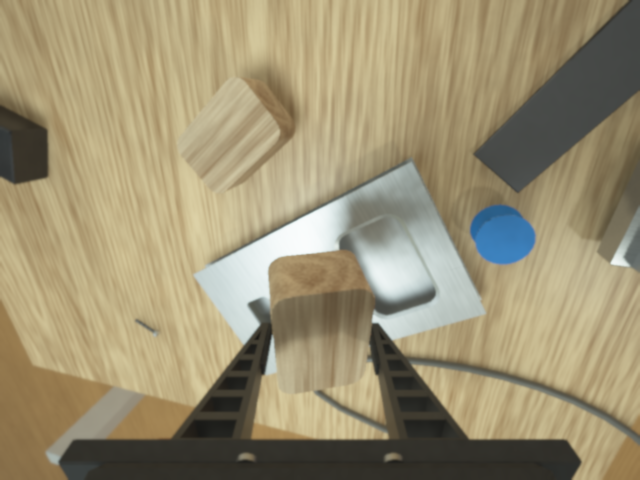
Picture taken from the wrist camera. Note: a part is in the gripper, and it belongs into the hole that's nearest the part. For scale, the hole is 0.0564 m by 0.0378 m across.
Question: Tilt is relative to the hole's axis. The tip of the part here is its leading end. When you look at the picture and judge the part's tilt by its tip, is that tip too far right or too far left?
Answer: The tip is too far left.
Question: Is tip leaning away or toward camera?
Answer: toward
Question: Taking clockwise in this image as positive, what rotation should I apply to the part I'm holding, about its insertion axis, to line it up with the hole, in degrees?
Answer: -32°
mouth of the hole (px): (386, 270)
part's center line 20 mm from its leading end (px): (321, 339)
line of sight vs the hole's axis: 28°
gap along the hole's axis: 47.1 mm
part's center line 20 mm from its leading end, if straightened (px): (298, 332)
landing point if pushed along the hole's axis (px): (336, 257)
